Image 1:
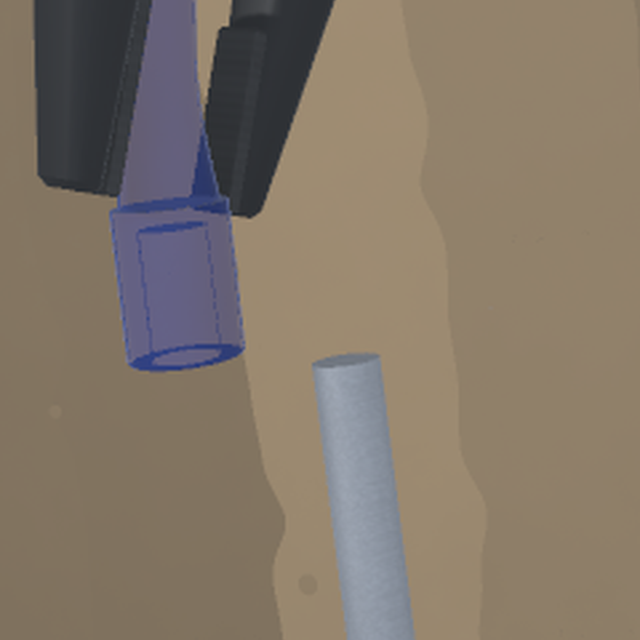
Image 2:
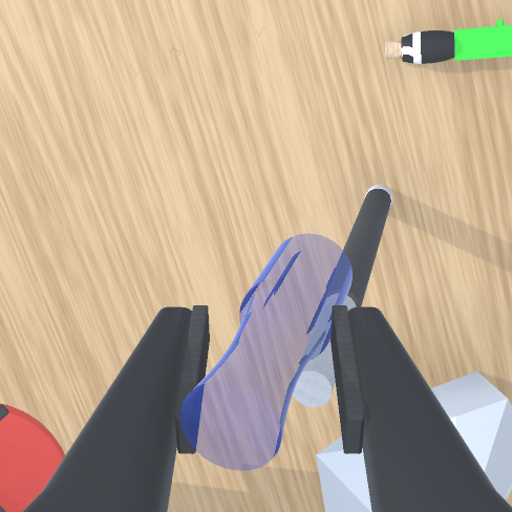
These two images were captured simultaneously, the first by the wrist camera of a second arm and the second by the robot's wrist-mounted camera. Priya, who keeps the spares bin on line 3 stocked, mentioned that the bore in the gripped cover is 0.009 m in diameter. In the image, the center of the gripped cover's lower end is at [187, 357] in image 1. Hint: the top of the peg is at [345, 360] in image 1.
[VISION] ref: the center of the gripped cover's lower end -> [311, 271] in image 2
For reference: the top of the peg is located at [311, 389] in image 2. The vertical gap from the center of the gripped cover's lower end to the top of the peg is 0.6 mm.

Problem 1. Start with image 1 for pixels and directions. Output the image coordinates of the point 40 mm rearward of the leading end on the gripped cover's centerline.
[151, 51]
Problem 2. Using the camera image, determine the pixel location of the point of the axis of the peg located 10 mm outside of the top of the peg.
[335, 278]
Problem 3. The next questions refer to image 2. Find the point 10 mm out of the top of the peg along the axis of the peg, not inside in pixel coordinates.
[301, 416]
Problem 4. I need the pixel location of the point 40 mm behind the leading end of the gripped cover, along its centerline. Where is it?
[249, 390]
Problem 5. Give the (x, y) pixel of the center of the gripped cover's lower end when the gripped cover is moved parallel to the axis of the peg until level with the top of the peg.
[312, 270]
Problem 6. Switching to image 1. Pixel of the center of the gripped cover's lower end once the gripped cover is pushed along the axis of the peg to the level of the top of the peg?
[187, 361]
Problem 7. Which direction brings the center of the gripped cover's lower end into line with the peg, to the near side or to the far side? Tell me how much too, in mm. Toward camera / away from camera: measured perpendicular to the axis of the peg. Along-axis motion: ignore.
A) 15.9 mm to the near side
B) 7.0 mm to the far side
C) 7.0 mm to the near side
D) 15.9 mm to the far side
A
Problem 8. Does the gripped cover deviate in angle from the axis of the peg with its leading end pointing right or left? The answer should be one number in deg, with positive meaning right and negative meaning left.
-1
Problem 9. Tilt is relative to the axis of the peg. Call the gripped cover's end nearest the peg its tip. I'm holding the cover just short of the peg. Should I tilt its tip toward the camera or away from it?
Toward the camera.
